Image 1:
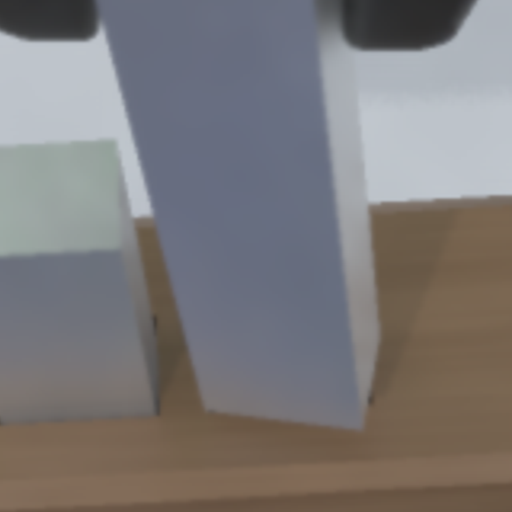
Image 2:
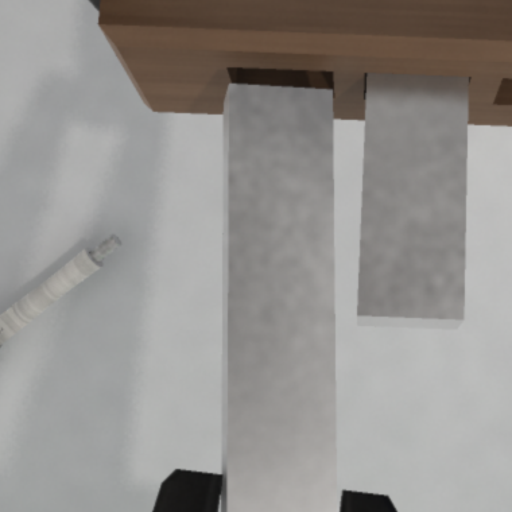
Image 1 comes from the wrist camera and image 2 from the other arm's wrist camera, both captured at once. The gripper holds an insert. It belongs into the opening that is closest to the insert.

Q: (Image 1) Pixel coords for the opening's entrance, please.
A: (287, 358)
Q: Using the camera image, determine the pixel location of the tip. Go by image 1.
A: (292, 373)
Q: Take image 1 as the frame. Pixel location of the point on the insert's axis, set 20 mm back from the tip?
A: (270, 249)
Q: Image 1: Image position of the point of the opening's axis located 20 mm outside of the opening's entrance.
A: (281, 251)
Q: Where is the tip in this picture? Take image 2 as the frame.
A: (276, 96)
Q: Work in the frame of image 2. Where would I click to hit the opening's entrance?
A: (282, 83)
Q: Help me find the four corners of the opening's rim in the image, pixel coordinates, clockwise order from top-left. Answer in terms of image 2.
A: (226, 67), (333, 71), (334, 98), (235, 94)
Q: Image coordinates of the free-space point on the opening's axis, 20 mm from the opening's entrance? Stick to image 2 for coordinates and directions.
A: (273, 233)
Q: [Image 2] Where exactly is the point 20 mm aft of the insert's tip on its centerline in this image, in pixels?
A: (277, 254)
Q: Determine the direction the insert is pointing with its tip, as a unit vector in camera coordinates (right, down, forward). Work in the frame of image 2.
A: [-0.01, -0.99, 0.13]
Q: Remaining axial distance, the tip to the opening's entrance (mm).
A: 2.9 mm
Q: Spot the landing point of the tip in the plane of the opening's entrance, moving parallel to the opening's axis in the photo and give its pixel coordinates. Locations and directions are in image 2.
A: (278, 74)
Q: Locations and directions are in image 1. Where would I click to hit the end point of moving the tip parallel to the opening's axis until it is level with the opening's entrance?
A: (293, 387)
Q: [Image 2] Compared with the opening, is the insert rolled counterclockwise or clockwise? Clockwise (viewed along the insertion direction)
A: Clockwise
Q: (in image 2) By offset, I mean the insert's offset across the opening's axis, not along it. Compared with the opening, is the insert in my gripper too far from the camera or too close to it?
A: It's too close to the camera.
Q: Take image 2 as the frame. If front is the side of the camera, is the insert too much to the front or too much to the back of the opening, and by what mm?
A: Too much to the front, 2.5 mm.
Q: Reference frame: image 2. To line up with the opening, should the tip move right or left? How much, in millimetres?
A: 0.6 mm right
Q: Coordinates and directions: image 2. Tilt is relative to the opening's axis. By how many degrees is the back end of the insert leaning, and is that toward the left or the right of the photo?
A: 3°, toward the right.
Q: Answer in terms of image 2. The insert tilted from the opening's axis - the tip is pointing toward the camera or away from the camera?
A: Toward
